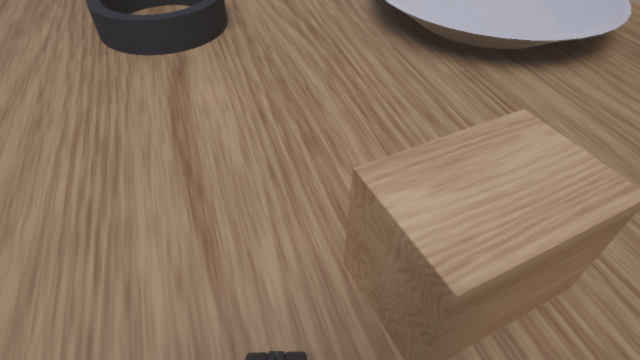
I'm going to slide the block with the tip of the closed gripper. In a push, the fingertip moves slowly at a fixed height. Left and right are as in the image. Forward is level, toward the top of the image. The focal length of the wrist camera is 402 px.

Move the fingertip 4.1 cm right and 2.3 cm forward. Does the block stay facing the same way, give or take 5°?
Yes.
